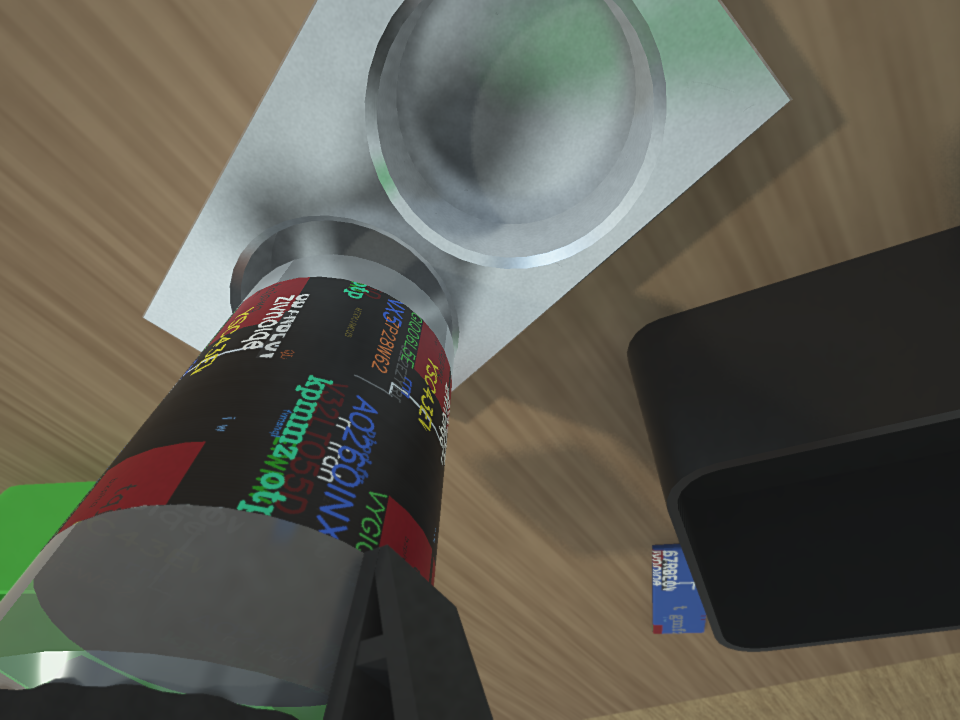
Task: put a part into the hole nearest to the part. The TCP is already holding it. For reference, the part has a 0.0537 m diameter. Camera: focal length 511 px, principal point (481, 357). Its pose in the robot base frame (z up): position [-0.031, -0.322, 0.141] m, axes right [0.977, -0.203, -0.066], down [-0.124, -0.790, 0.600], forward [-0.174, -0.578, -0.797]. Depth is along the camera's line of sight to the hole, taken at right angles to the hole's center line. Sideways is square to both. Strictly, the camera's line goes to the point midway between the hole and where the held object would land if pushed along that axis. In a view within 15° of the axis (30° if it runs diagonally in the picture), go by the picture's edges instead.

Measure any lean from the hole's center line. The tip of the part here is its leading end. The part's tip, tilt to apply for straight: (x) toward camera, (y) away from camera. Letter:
x
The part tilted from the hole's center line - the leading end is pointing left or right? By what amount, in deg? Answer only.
2 degrees left
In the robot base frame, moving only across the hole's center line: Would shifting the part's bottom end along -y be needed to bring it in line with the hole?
no
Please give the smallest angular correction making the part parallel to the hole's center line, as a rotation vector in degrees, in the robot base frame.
[1, -4, 0]
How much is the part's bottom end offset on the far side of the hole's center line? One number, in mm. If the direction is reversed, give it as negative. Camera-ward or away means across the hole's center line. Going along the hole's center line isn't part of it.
1
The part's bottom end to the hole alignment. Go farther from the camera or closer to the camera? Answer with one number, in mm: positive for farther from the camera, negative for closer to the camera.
-1
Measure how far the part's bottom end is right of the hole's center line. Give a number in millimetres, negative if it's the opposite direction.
4
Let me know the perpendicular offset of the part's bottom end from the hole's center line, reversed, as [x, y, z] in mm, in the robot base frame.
[-2.3, 2.9, 0.0]
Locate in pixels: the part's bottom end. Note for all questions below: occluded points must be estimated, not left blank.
(350, 348)
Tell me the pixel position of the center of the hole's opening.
(345, 325)
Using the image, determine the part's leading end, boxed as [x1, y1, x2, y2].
[251, 259, 446, 420]
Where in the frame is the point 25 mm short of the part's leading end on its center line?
(325, 413)
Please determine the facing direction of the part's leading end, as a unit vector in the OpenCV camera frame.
[0.01, -0.57, 0.82]
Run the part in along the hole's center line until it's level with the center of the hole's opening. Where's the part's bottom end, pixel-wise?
(357, 333)
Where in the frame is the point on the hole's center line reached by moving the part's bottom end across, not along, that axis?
(337, 340)
